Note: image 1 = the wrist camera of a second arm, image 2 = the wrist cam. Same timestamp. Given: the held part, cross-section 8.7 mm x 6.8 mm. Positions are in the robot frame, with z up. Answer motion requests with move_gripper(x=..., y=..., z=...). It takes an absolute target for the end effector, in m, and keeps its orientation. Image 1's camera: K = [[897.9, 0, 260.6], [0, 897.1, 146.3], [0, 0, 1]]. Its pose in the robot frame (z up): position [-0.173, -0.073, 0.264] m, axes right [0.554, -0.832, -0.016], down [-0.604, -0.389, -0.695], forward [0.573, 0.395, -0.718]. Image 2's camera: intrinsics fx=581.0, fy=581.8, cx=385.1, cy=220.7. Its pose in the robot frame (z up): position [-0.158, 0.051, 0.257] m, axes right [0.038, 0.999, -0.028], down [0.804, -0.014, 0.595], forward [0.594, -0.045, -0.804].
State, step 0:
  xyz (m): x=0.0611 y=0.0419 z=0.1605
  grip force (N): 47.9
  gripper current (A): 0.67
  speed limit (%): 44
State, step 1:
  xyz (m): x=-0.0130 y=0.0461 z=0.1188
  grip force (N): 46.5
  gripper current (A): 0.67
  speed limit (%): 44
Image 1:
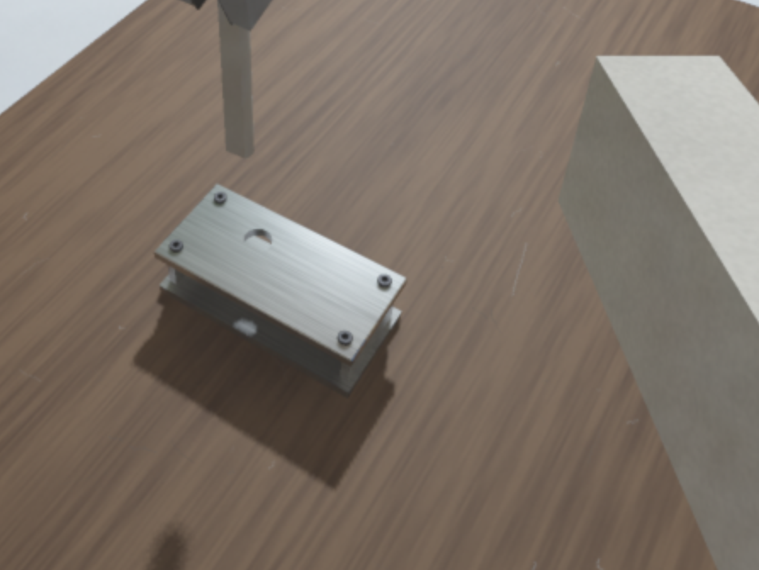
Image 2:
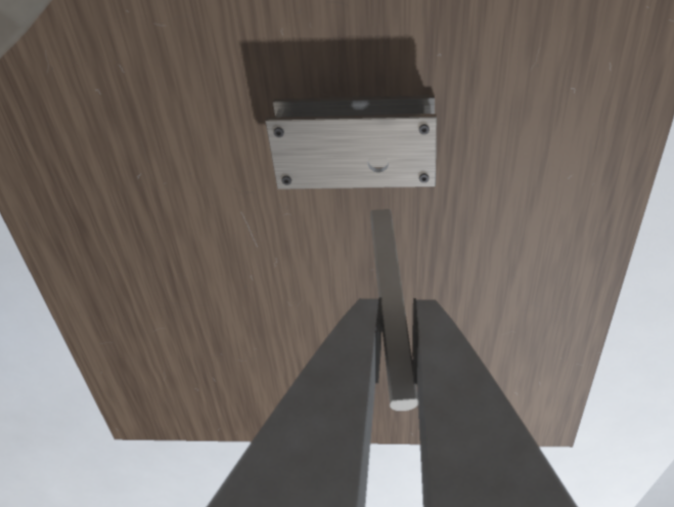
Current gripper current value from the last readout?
0.67 A
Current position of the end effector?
x=-0.0130 y=0.0461 z=0.1188
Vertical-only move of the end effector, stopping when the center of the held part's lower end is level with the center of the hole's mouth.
move_gripper(x=-0.0130, y=0.0461, z=0.0733)
